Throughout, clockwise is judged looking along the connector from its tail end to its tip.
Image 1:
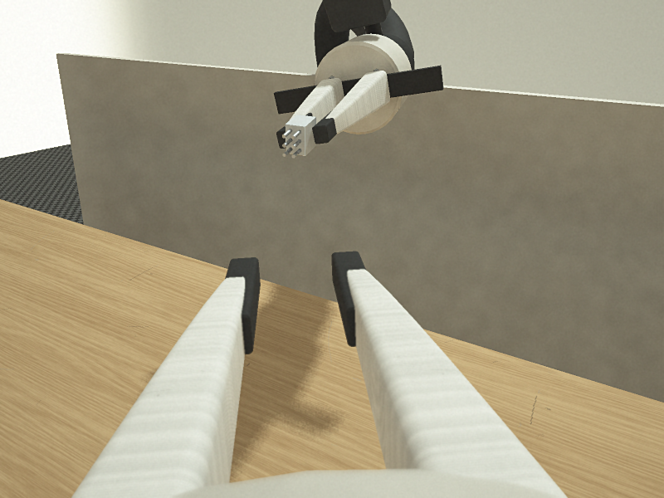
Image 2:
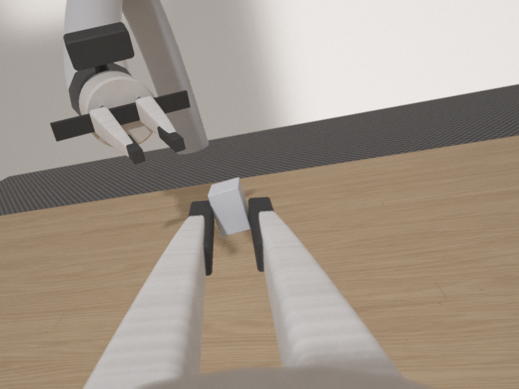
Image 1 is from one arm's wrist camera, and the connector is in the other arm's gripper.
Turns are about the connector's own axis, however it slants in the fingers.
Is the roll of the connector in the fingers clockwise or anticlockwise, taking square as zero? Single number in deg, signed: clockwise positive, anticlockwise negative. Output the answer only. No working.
-13
